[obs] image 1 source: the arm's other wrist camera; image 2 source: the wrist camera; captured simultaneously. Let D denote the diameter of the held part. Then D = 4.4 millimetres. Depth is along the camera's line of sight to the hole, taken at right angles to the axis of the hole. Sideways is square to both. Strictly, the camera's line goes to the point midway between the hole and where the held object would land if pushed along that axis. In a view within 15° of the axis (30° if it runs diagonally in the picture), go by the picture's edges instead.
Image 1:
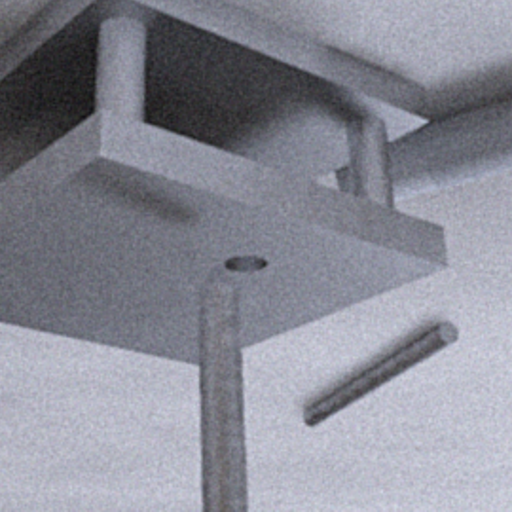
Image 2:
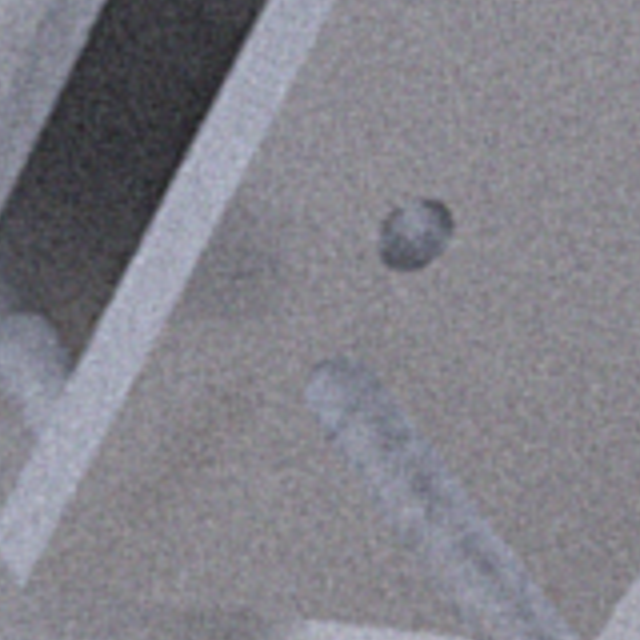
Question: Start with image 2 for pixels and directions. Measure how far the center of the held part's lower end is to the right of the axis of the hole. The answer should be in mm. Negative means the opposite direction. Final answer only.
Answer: -9.0

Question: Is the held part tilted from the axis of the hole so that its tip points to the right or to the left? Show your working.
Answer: Tip at (321, 365)
20 mm back along its center line: (480, 579)
If it were straight, that would be at (495, 576)
The difference has a component of 13.1 px to the left
At about 19.06 px/mm, that's 13.1 / 19.06 = 0.7 mm
Its rear end leans asin(0.7 / 20) = 2° that way, so its tip points to the right
Final answer: right

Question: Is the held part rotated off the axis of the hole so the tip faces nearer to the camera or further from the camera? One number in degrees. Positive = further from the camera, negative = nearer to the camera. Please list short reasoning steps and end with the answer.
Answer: Tip at (321, 365)
20 mm back along its center line: (480, 579)
If it were straight, that would be at (495, 576)
The difference has a component of 6.9 px nearer to the camera
At about 11.86 px/mm, that's 6.9 / 11.86 = 0.6 mm
Its rear end leans asin(0.6 / 20) = 2° that way, so its tip points further from the camera
Final answer: 2

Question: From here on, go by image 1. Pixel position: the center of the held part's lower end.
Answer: (218, 268)

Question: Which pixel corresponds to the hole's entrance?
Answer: (245, 264)

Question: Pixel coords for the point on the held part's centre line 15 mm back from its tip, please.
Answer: (222, 410)

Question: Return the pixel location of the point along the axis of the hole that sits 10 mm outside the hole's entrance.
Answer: (248, 351)

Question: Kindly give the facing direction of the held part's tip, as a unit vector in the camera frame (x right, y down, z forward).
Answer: [-0.02, -0.83, 0.56]

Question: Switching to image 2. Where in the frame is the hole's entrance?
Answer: (415, 236)

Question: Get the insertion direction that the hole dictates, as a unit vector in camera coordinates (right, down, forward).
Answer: [-0.57, -0.60, 0.55]

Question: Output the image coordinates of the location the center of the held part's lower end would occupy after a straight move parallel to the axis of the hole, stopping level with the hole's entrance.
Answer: (292, 329)

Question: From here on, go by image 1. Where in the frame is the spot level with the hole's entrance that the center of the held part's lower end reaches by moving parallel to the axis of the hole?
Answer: (217, 235)

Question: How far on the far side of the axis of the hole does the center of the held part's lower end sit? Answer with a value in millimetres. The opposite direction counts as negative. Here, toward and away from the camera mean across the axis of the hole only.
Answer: -8.5

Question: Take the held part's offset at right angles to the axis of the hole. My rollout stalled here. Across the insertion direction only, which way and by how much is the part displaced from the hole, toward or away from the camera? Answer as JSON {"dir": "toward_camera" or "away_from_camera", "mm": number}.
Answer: {"dir": "toward_camera", "mm": 8.5}
